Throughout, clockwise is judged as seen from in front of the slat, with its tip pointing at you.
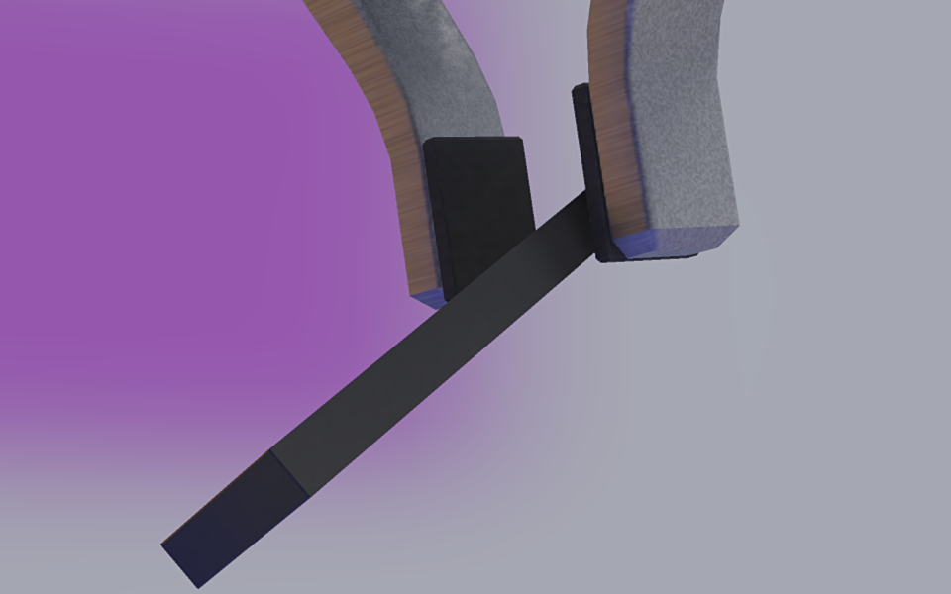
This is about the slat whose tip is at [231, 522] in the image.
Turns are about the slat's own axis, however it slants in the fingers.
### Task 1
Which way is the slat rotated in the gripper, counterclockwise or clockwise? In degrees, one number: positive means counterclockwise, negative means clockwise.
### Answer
16
